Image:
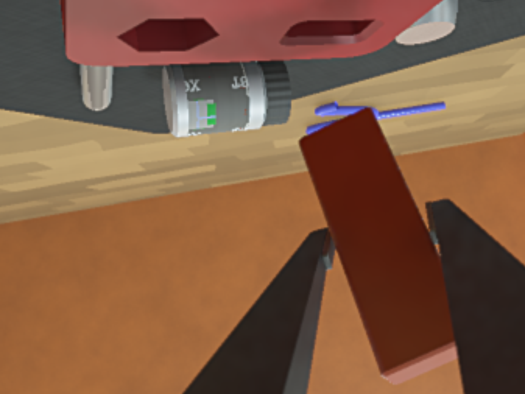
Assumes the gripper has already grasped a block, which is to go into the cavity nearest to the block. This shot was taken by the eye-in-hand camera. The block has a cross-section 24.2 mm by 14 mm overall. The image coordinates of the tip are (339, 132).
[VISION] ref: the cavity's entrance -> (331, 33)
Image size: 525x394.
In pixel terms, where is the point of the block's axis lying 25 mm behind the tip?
(367, 200)
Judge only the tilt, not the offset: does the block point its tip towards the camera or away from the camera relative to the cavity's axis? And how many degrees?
25° away
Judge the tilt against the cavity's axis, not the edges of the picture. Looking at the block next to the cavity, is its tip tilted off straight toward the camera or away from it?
Its tip is tilted off away from the camera.
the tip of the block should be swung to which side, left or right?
right
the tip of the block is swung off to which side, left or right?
left
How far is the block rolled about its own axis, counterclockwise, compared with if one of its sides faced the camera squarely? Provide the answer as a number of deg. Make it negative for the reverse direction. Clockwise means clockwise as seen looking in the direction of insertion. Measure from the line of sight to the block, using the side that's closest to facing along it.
5
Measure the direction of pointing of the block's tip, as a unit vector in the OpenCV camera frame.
[-0.33, -0.77, 0.54]
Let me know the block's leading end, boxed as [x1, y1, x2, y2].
[298, 106, 377, 157]
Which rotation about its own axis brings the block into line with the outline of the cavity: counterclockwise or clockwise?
clockwise
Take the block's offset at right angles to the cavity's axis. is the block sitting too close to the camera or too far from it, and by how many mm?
too far from the camera, 7 mm
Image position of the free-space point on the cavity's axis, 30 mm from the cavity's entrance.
(350, 130)
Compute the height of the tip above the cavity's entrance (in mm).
29
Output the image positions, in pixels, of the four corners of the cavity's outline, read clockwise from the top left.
(300, 23), (380, 22), (358, 41), (283, 43)
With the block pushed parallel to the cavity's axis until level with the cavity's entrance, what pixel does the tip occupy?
(322, 42)
